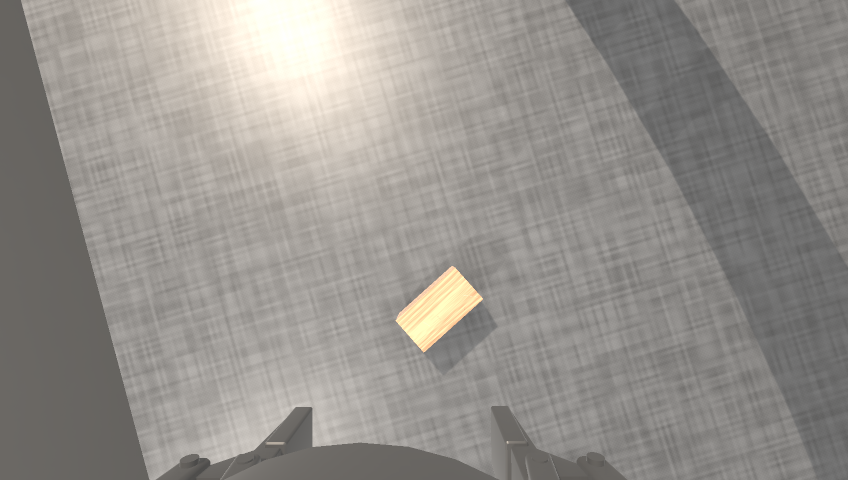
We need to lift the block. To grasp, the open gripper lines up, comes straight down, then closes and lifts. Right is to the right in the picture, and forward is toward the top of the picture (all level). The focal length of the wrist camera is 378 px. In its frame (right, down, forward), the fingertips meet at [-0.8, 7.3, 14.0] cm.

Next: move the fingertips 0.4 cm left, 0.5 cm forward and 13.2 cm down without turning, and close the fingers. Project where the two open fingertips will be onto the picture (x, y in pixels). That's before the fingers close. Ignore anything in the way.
[362, 339] and [454, 338]

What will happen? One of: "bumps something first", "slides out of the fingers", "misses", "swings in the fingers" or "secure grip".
slides out of the fingers

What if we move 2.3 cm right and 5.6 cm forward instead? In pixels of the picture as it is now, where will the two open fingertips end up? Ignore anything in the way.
[376, 285] and [552, 283]

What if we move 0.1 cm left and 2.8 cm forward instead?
[310, 358] and [487, 357]
